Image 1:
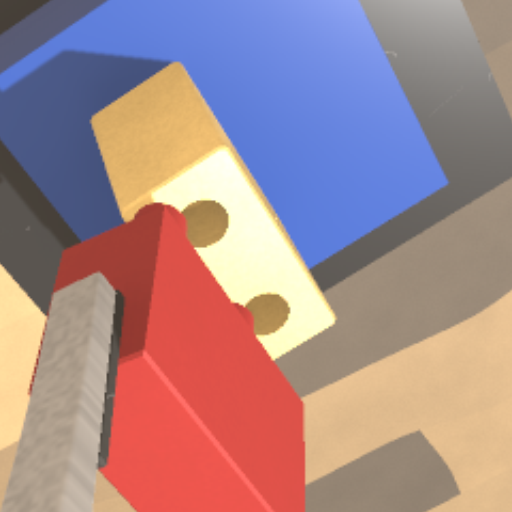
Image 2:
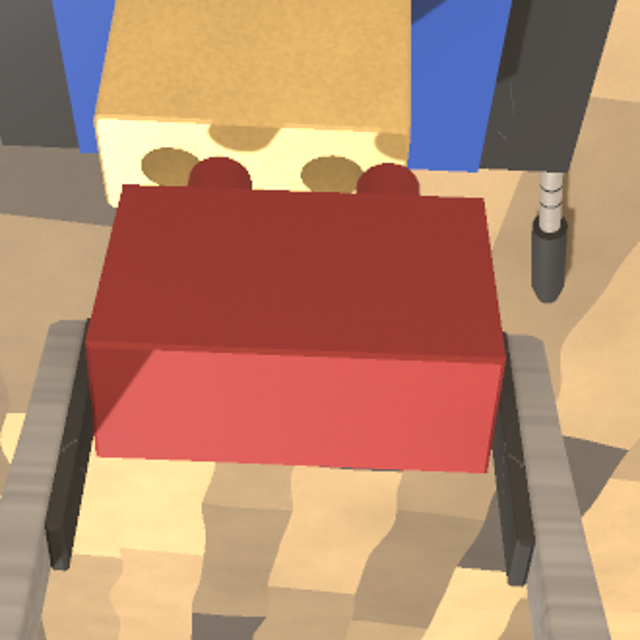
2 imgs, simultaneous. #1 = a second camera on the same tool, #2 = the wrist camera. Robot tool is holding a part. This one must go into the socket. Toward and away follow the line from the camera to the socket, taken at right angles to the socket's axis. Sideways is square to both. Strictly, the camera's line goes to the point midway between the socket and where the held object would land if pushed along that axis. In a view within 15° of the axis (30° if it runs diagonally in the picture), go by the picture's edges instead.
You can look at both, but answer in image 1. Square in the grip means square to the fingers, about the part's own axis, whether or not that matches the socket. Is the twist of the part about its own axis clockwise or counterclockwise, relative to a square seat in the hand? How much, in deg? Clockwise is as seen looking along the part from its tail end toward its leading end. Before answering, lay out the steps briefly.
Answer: Across its leading end, its midline runs from (174, 281) to (218, 263)
Square in the fingers, that would run from (174, 281) to (218, 263)
So it's rolled about 0°
=> 0 degrees

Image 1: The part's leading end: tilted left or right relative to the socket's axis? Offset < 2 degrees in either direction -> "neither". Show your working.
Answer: Leading end at (195, 272)
30 mm back along its center line: (180, 432)
If it were straight, that would be at (249, 403)
The difference has a component of 76.3 px left
At about 8.57 px/mm, that's 76.3 / 8.57 = 8.9 mm
Its tail end leans asin(8.9 / 30) = 17° that way, so its leading end points right
=> right

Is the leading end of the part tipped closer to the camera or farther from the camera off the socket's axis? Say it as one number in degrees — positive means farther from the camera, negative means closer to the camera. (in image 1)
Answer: -2

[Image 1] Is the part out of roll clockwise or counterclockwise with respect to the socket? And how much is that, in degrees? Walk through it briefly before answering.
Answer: Across its leading end, its midline runs from (174, 281) to (218, 263)
Matched to the socket, that would run from (174, 281) to (218, 263)
So it's rolled about 0°
=> 0 degrees

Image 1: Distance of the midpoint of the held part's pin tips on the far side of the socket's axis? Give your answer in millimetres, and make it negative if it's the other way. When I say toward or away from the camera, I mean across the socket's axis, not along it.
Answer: -5.5

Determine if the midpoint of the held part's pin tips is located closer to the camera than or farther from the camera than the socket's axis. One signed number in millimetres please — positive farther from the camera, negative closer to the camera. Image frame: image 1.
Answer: -5.5
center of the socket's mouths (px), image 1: (235, 270)
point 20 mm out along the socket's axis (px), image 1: (271, 349)
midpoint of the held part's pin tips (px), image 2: (304, 183)
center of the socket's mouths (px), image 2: (252, 172)
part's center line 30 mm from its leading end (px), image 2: (295, 359)
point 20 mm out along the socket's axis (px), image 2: (238, 314)
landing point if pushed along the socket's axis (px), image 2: (306, 152)
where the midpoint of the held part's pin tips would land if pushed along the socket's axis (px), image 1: (189, 255)

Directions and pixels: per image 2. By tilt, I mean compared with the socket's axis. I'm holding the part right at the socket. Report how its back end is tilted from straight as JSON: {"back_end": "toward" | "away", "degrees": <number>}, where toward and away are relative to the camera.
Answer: {"back_end": "toward", "degrees": 17}

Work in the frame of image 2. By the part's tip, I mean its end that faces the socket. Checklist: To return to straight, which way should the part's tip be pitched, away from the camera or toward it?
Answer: The tip should be pitched 17° toward the camera.
